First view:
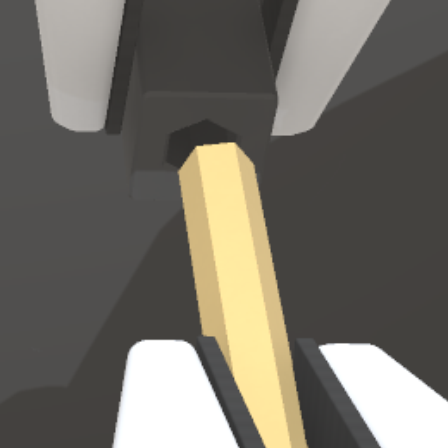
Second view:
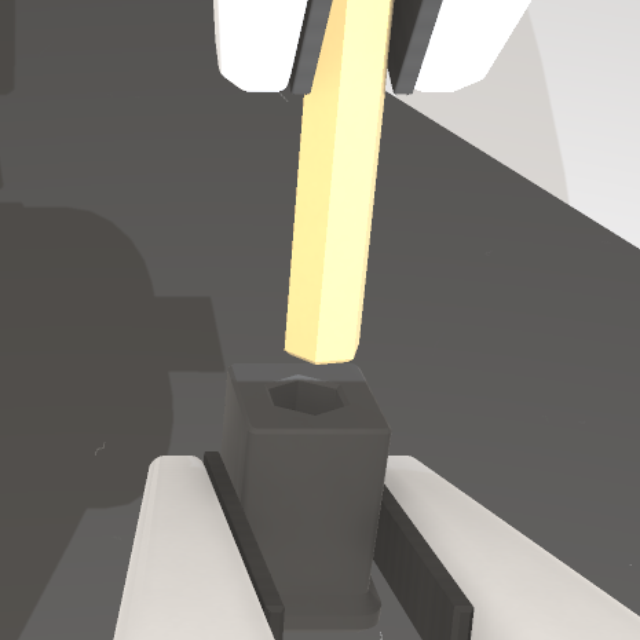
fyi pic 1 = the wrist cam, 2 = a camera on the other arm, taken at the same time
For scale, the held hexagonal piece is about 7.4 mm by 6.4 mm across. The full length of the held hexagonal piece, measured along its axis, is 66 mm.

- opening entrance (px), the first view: (201, 151)
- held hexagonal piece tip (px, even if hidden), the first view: (215, 164)
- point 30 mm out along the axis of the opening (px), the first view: (233, 368)
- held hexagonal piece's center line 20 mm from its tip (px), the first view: (241, 314)
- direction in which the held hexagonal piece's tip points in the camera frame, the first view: [-0.02, -0.75, 0.66]
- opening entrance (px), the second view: (306, 394)
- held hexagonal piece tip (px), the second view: (321, 351)
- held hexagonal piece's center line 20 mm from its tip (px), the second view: (339, 146)
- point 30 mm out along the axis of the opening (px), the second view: (339, 99)
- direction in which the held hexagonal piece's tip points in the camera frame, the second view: [0.02, 0.90, 0.44]
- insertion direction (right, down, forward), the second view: [0.00, 0.89, 0.46]
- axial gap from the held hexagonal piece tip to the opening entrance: 6.8 mm
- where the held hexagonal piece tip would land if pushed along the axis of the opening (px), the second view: (314, 414)
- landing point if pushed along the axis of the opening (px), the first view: (208, 119)

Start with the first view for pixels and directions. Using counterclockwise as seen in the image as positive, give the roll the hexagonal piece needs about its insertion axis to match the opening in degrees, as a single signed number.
21

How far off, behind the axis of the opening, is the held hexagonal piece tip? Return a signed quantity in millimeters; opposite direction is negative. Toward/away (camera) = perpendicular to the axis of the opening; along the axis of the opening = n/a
-4.2

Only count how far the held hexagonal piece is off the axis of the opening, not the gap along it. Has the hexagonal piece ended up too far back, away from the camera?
No

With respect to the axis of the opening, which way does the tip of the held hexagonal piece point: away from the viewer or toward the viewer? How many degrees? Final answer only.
1° toward

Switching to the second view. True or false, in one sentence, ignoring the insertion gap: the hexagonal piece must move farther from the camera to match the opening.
True, it must move farther from the camera.
